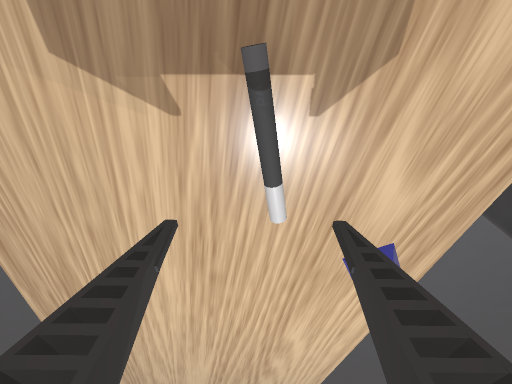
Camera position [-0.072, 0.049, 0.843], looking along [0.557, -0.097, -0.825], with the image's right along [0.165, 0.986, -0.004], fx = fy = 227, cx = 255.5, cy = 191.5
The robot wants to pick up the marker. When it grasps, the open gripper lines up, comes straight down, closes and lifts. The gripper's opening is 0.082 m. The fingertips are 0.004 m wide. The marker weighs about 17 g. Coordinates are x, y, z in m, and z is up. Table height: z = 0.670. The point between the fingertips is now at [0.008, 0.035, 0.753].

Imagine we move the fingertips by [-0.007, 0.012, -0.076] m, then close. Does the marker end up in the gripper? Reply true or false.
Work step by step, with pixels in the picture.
Open fingertips: [217, 147] and [322, 148]
Their height above the table: 0.007 m
Way in: clear.
The fingers overlap it by 0.009 m from their tips.
Width at the pads: 0.016 m
Once gripped, the pads press on it about 10° from head-on.
Weight: about 17 g
Center of mass: [268, 150], 0.002 m horizontally from the middle of where it's gripped
The pads can hold that.
Answer: true

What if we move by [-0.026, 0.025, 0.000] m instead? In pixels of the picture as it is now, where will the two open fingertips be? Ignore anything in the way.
[209, 173] and [390, 174]

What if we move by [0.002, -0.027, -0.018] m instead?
[145, 209] and [279, 210]

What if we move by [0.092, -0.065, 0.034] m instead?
[119, 372] and [243, 373]

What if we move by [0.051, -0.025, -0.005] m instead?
[172, 277] and [292, 278]

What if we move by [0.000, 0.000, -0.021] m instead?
[187, 198] and [323, 199]

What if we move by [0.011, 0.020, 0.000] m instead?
[220, 232] and [370, 233]

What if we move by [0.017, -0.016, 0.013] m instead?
[154, 265] and [308, 266]

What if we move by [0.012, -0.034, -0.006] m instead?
[132, 238] and [270, 239]
